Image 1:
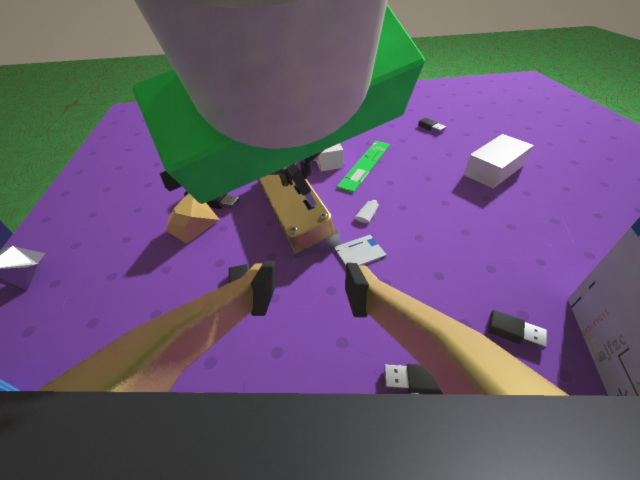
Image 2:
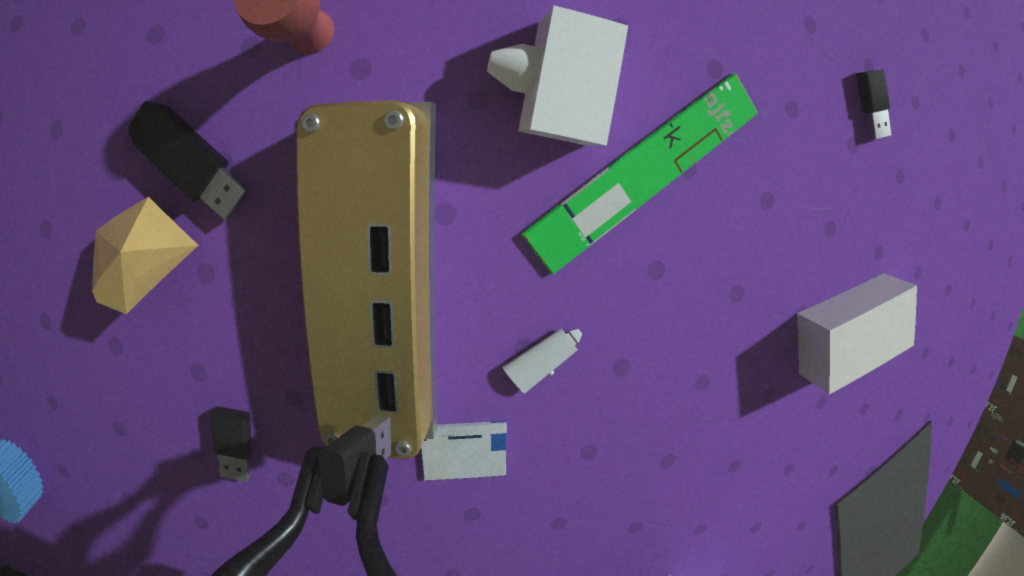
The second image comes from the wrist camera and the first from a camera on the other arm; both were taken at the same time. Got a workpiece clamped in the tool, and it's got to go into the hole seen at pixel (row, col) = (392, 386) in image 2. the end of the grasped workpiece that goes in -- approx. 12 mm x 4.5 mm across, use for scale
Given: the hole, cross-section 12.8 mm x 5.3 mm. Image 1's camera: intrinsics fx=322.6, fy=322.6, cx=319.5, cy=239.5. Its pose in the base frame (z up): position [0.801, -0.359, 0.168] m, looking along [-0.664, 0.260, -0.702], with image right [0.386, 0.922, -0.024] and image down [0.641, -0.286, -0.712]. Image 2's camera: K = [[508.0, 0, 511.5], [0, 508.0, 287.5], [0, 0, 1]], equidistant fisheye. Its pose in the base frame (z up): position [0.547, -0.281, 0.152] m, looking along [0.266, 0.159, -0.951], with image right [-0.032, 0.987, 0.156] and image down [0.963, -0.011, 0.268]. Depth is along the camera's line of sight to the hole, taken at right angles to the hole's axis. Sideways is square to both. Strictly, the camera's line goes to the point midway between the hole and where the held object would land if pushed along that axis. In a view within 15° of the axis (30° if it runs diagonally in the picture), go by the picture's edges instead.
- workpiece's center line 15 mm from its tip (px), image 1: (302, 186)
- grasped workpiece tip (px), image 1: (311, 201)

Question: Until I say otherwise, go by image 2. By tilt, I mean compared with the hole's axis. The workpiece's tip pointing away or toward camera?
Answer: away
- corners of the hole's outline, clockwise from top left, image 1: (302, 200), (308, 198), (315, 207), (308, 210)
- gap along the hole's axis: 9 mm
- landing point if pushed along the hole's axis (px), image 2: (392, 419)
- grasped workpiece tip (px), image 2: (384, 434)
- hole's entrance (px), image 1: (308, 204)
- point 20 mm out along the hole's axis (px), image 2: (365, 426)

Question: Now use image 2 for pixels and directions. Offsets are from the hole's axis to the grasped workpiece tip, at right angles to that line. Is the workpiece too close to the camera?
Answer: No.

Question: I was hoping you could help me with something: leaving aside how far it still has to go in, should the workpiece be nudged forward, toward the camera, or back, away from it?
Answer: forward
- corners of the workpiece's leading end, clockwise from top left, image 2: (376, 414), (390, 417), (391, 454), (377, 451)
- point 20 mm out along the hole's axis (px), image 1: (302, 184)
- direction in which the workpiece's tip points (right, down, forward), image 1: [0.41, 0.65, 0.64]
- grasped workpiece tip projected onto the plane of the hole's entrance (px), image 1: (314, 210)

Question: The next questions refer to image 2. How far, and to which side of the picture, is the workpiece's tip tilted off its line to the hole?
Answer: 12° to the right

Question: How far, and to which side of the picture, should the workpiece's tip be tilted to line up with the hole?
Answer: 12° to the left
